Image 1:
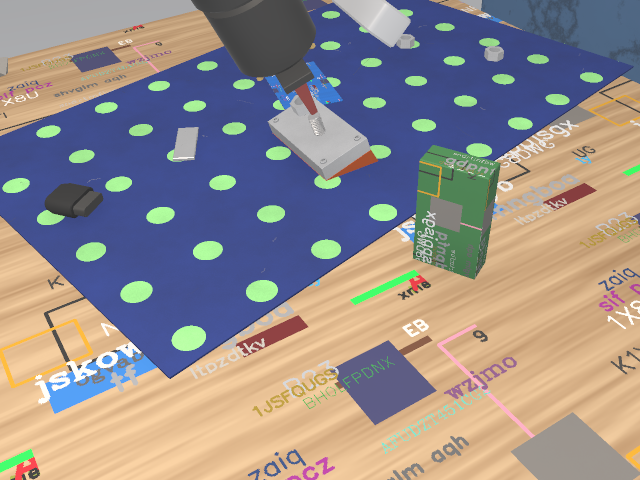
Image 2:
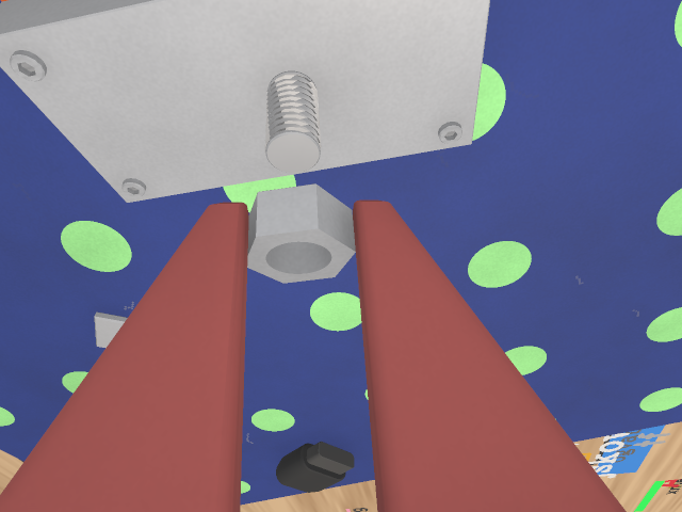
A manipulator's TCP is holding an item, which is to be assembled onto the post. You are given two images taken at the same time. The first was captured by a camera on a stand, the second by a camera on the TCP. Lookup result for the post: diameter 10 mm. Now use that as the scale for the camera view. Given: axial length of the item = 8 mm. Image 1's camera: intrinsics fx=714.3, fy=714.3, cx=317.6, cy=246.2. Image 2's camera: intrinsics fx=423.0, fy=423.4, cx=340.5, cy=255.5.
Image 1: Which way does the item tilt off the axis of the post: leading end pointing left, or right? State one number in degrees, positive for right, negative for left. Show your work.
Leading end at (304, 108)
10 mm back along its center line: (300, 98)
If it were straight, that would be at (301, 98)
The difference has a component of 0.7 px left
At about 1.32 px/mm, that's 0.7 / 1.32 = 0.5 mm
Its back end leans asin(0.5 / 10) = 3° that way, so its leading end points right
Answer: 3
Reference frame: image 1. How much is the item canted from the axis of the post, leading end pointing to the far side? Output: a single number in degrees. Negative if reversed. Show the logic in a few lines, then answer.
If it were straight, the item would be seen about 54° from end-on
It's seen about 54° from end-on
Its back end leans 54 - 54 = 0°
Answer: 0
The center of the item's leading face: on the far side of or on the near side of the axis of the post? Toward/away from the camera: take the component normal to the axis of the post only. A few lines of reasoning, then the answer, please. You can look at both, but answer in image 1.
Image 1: leading end at (304, 108), post at (313, 115)
Image 2: leading end at (298, 215), post at (293, 154)
Let g be the gap along the axis, d the offset away from image 1's camera, and s the offset to the right in image 1
s ≈ -4.3 mm
In image 1 it looks 7.4 mm out along the axis: 0.8 g + 0.6 d = 7.4
In image 2 it looks 0.7 mm across the axis (right is positive): -1.0 d + 0.09 s = 0.7
Solving: g = 10.1 mm, d = -1.1 mm
Answer: Near side
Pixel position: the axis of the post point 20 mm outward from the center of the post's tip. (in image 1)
(306, 95)
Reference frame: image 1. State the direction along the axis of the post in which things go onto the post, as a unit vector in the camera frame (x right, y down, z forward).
[0.28, 0.63, 0.73]
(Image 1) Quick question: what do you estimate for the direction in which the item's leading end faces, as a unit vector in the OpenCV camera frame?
[0.34, 0.60, 0.73]
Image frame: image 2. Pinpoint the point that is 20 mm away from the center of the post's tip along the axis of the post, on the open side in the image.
(294, 249)
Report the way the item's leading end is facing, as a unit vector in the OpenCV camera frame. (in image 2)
[-0.06, -0.87, 0.49]
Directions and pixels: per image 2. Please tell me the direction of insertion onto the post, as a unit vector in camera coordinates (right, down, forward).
[-0.07, -0.84, 0.54]
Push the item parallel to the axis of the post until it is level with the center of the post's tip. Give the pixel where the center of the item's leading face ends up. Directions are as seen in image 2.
(297, 172)
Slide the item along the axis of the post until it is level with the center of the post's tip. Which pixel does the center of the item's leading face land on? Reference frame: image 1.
(308, 118)
